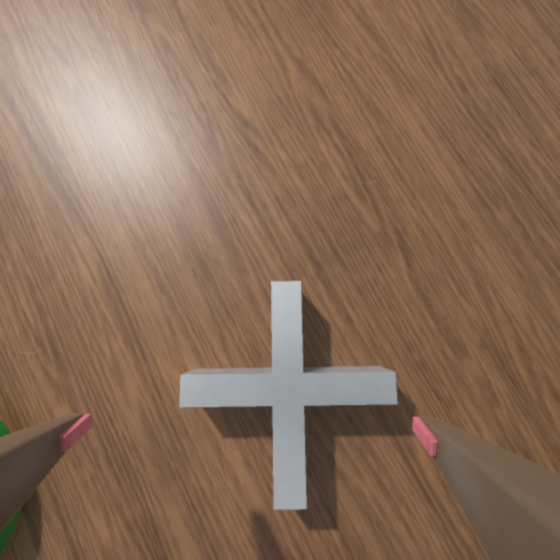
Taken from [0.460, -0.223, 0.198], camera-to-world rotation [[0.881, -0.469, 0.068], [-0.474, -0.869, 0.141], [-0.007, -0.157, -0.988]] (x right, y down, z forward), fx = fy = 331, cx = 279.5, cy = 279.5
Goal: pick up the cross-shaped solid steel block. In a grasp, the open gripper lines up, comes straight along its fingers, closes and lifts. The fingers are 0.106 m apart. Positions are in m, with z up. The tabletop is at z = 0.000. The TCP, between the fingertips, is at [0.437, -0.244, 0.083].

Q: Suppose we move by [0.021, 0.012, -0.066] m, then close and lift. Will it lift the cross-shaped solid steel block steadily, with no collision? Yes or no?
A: Yes

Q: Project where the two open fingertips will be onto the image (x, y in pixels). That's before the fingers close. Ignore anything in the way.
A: [189, 348] and [386, 349]

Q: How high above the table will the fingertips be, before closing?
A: 0.017 m
